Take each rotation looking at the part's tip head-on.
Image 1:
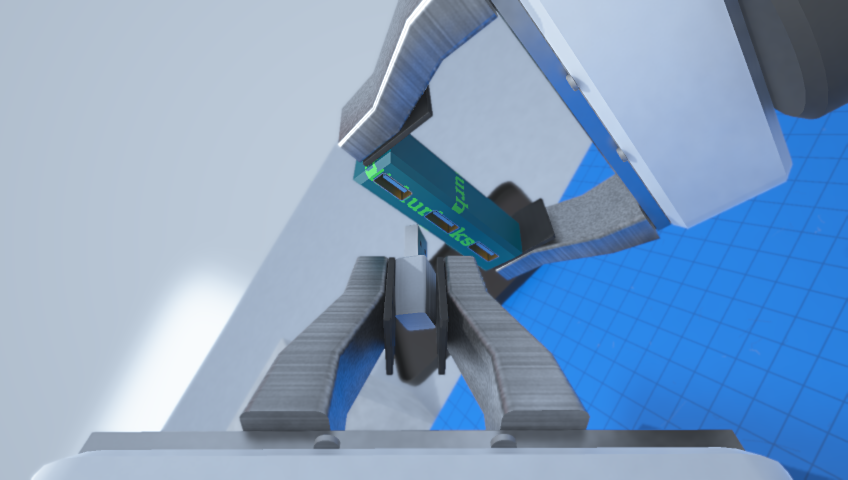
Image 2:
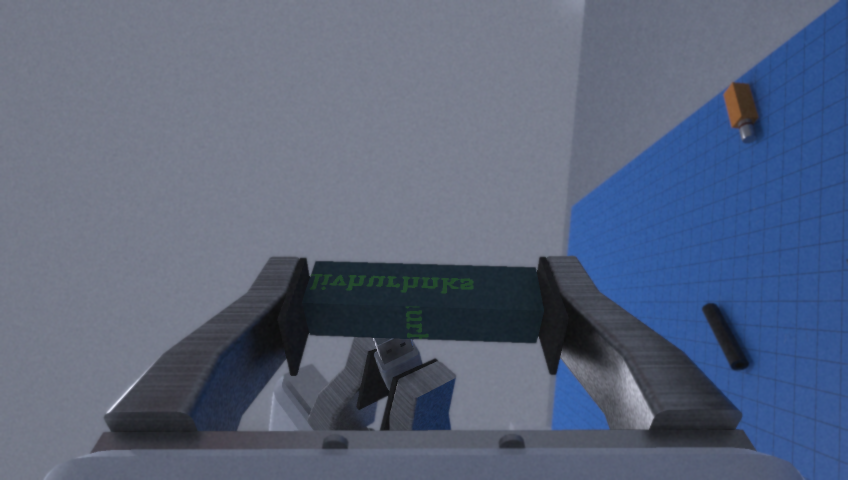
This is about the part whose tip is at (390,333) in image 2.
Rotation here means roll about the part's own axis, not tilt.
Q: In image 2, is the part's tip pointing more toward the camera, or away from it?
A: Toward
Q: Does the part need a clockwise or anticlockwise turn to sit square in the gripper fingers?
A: Anticlockwise
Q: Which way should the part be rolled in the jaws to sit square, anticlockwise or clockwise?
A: Anticlockwise
